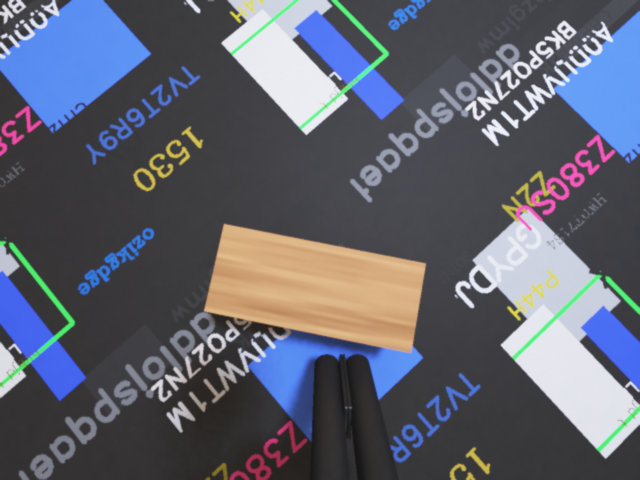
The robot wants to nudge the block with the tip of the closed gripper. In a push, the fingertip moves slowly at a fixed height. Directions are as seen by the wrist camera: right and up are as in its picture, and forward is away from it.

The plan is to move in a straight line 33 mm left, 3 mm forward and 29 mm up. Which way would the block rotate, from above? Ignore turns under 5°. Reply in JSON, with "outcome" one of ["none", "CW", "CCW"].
{"outcome": "CW"}

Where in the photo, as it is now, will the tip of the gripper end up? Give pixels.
(278, 307)
